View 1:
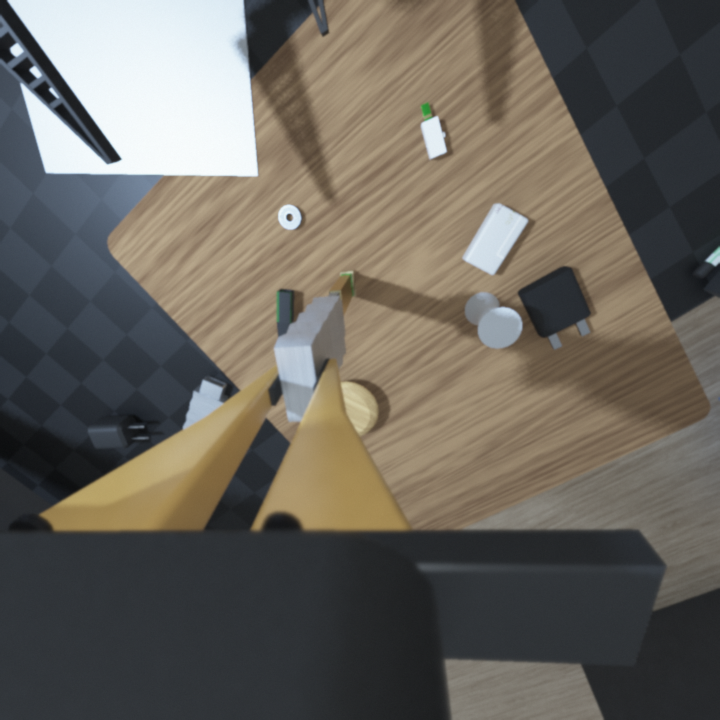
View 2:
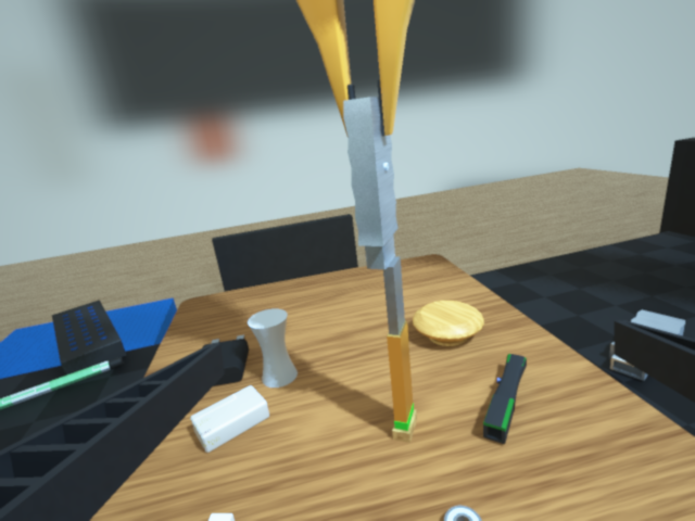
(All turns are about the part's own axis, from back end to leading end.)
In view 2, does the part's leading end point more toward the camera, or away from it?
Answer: away
